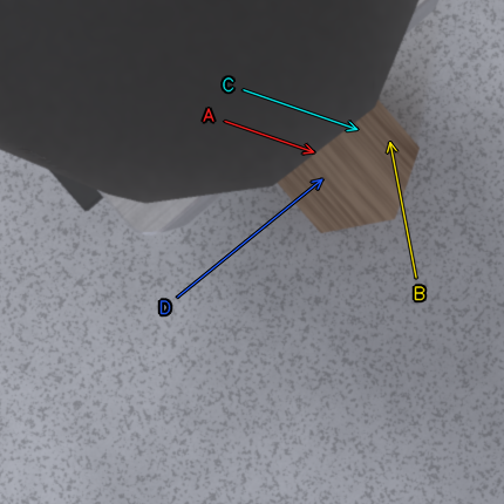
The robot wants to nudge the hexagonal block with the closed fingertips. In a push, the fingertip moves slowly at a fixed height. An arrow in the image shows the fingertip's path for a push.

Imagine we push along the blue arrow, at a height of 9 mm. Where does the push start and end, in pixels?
From (177, 297) to (321, 179)

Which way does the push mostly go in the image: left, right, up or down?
right

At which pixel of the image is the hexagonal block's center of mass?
(345, 162)

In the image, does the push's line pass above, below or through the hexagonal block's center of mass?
Through it

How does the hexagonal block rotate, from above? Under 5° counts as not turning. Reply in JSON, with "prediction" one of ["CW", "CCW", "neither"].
{"prediction": "neither"}
